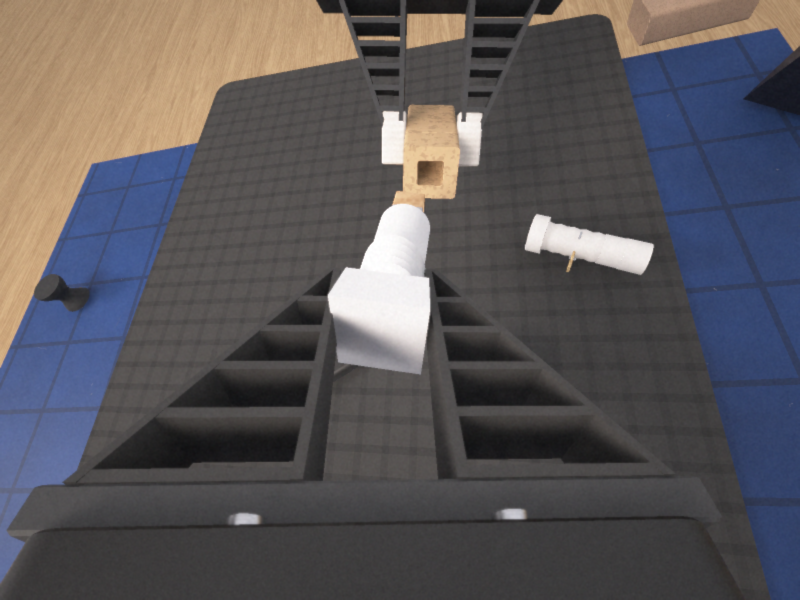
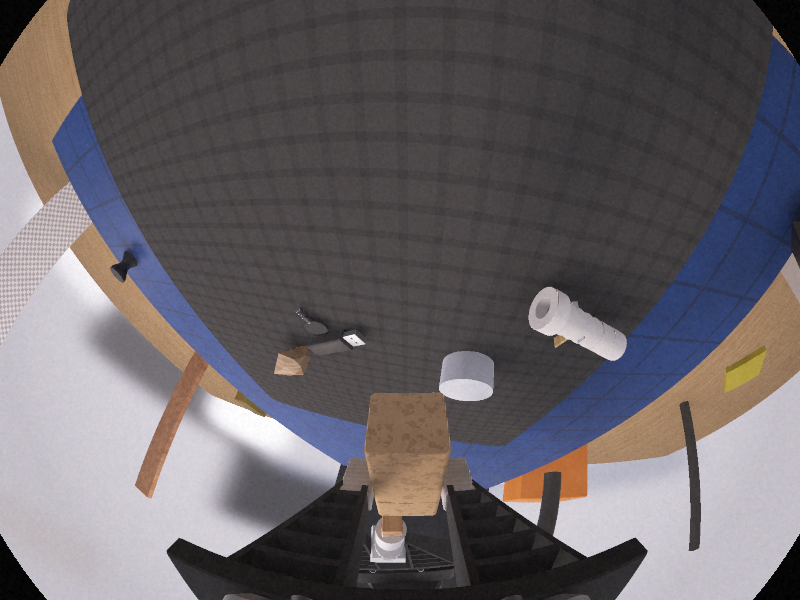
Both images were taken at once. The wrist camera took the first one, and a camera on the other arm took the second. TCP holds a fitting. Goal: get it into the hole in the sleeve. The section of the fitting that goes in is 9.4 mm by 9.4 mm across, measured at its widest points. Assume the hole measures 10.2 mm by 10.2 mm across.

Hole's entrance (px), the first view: (430, 173)
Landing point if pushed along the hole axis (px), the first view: (413, 163)
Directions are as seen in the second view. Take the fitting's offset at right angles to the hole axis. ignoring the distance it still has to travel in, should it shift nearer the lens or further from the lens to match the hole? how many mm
further from the lens, 3 mm
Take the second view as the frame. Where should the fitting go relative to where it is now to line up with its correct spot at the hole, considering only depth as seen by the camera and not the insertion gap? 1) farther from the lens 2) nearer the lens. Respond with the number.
1
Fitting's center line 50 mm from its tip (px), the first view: (383, 319)
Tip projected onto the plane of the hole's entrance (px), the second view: (389, 500)
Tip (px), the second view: (392, 522)
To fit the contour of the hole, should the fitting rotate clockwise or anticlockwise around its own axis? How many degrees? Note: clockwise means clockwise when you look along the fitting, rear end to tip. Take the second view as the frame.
Anticlockwise, 2 deg
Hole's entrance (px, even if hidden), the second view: (407, 491)
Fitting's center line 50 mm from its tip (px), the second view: (388, 543)
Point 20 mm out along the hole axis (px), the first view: (430, 199)
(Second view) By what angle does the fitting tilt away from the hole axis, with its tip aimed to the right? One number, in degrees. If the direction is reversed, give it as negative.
5
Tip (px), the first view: (410, 204)
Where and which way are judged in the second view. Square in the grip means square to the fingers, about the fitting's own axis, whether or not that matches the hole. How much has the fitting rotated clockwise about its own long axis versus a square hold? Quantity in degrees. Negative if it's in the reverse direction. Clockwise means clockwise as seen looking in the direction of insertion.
0
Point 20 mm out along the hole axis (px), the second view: (407, 508)
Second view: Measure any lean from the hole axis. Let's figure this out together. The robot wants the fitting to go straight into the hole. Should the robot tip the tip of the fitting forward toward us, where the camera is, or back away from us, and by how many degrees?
Back away from us, 2 degrees.
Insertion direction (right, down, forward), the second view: [-0.02, -0.88, -0.47]
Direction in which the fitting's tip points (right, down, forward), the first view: [0.15, -0.72, 0.68]
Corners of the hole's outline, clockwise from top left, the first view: (417, 160), (444, 161), (442, 186), (416, 185)
